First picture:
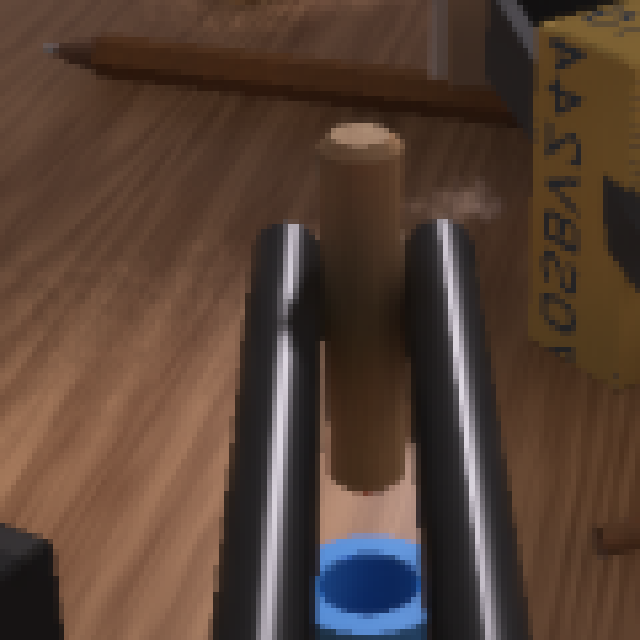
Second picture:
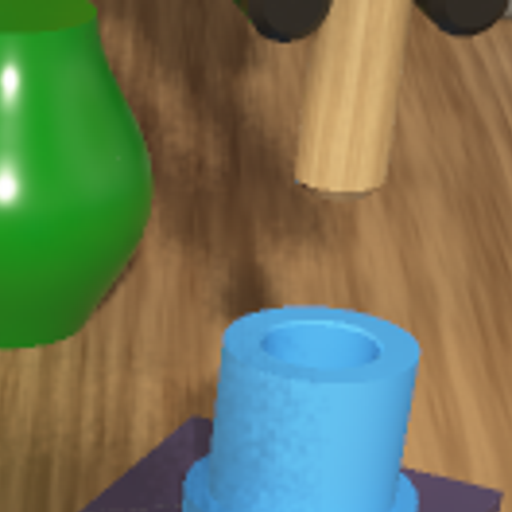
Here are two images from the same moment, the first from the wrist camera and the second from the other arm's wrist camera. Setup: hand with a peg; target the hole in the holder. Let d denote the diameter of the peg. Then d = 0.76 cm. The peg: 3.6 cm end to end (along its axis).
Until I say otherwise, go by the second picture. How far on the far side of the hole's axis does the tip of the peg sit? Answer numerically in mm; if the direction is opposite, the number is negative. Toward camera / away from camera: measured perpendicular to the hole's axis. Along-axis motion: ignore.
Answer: 1
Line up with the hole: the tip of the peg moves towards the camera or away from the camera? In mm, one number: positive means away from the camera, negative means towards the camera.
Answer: -1
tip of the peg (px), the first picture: (367, 479)
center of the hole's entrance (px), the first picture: (368, 583)
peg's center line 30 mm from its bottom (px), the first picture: (361, 198)
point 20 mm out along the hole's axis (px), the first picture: (365, 412)
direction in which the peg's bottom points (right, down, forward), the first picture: [0.02, 0.88, 0.47]
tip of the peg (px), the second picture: (337, 190)
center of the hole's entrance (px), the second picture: (321, 343)
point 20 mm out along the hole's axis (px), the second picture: (354, 106)
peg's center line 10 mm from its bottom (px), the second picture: (355, 65)
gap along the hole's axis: 13 mm
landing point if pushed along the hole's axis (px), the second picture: (317, 339)
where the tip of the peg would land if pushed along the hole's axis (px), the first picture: (369, 588)
